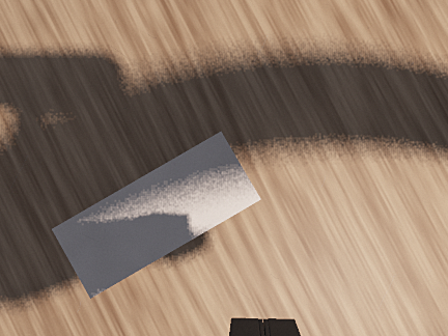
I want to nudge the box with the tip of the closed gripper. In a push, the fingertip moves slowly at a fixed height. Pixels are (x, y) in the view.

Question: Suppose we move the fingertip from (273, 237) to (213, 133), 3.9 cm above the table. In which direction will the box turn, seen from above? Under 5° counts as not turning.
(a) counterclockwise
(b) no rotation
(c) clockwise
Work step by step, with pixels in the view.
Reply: In the view, it goes mostly up.
The center of mass is at (163, 213). Projected to the push's height, it's at (159, 214).
The push's line passes right of the center of mass.
Pushing up, right of the center of mass, turns it counterclockwise.
Answer: a
